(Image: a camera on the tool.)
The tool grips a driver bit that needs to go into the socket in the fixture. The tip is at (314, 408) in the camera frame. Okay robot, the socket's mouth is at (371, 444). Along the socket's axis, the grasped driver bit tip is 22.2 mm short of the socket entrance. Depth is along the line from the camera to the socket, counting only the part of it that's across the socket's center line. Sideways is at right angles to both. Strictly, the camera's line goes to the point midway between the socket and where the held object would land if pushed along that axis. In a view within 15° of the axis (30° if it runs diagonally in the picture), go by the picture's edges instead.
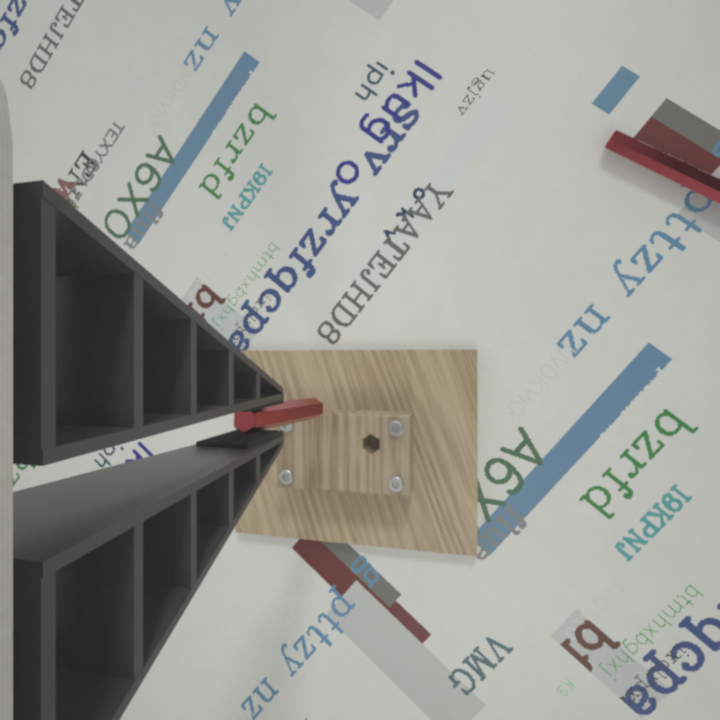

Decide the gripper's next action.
Swing the driver bit's back end 3 deg down in the image, pivoting on its tip. Shift the driver bit 23.8 mm down in the image and 7.1 mm towards the camera. Then push it straight in.
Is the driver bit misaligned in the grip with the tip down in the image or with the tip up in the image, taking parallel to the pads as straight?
down
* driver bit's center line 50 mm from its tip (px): (248, 418)
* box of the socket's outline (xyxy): [362, 435, 379, 453]
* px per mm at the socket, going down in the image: 2.4
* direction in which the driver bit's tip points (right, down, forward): [0.28, 0.04, 0.96]
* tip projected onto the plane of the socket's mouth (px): (331, 402)
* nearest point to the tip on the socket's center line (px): (358, 455)
